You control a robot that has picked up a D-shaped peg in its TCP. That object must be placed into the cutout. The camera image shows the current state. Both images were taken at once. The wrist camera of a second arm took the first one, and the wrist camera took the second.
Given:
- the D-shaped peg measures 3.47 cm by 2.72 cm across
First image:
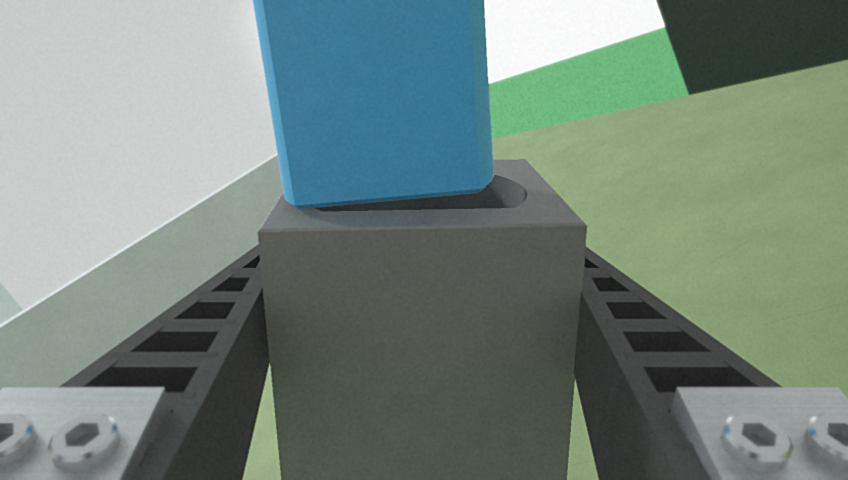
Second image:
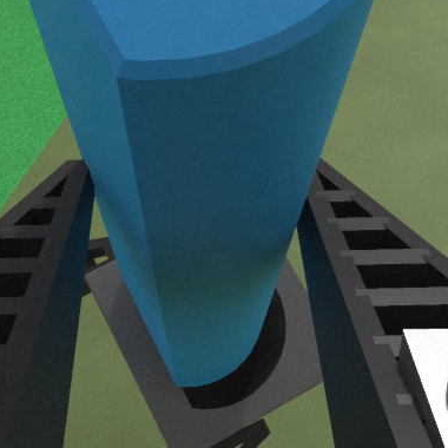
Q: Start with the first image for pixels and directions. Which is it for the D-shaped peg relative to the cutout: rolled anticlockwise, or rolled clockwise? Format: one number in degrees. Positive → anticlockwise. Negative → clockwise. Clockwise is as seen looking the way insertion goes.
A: -1

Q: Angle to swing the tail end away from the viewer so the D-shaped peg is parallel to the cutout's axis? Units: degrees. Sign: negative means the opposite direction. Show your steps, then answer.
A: If it were straight, the D-shaped peg would be seen about 76° from end-on
It's seen about 76° from end-on
Its tail end leans 76 - 76 = 0°
=> 0

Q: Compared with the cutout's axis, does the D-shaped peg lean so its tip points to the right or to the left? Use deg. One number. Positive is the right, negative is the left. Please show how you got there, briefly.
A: Tip at (389, 186)
20 mm back along its center line: (376, 63)
If it were straight, that would be at (386, 62)
The difference has a component of 10.1 px to the left
At about 6.39 px/mm, that's 10.1 / 6.39 = 1.6 mm
Its tail end leans asin(1.6 / 20) = 5° that way, so its tip points to the right
=> +5

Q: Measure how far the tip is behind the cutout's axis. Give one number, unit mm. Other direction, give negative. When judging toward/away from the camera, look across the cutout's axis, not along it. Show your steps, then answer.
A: Tip at (389, 186), cutout at (416, 191)
Gap along the axis ≈ 1.5 mm
Pushed straight in, it lands at (390, 194)
Its miss has a component of 3.5 px toward the viewer
Scale that way ≈ 1.52 px/mm
Offset = 3.5 / 1.52 = 2.3 mm
=> -2.3
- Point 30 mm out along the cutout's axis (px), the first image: (414, 4)
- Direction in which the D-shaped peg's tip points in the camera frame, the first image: [0.09, 0.94, 0.33]
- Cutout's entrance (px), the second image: (204, 323)
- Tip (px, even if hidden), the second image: (186, 309)
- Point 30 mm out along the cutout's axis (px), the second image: (211, 300)
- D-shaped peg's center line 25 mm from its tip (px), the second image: (184, 279)
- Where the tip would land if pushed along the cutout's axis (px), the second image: (186, 310)
